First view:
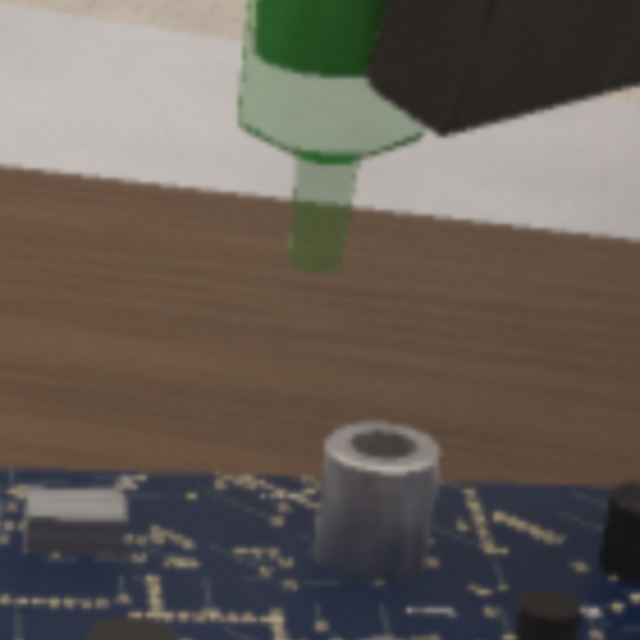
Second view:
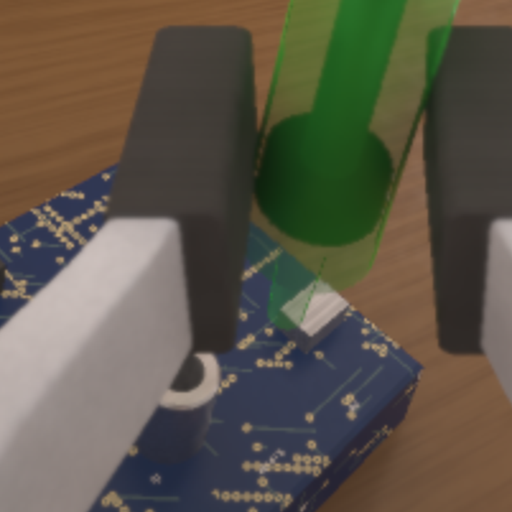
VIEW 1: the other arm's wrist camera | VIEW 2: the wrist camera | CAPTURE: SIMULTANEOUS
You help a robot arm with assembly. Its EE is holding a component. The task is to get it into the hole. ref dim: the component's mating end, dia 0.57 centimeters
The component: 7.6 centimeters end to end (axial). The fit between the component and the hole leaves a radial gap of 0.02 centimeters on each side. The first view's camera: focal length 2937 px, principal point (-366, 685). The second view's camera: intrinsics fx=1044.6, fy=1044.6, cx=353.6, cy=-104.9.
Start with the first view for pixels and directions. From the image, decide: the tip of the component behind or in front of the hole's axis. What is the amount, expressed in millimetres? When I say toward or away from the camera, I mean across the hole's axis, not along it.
Behind, 8 mm
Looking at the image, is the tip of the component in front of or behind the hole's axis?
Behind
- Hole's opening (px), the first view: (383, 444)
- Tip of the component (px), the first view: (315, 264)
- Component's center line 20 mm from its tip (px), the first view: (338, 51)
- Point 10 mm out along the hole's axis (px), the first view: (396, 343)
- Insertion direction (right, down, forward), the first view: [0.01, 0.87, 0.49]
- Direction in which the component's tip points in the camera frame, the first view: [0.01, 0.87, 0.49]
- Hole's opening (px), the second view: (181, 371)
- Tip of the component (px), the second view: (285, 313)
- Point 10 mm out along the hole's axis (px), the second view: (193, 318)
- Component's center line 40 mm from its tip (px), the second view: (357, 58)
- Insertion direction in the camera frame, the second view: [-0.22, 0.86, 0.46]
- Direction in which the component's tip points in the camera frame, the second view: [-0.22, 0.86, 0.46]
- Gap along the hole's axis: 14 mm
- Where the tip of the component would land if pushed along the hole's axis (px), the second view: (264, 386)
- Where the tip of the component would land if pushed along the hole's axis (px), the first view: (300, 403)
